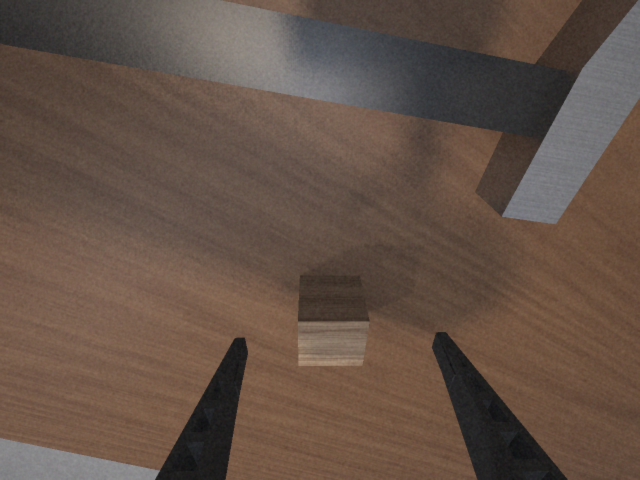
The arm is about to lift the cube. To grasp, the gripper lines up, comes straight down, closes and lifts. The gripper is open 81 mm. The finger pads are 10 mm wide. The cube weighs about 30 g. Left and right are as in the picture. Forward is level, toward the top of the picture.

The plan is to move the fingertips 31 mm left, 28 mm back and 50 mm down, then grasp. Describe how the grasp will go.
A finger hits the cube on the way in.
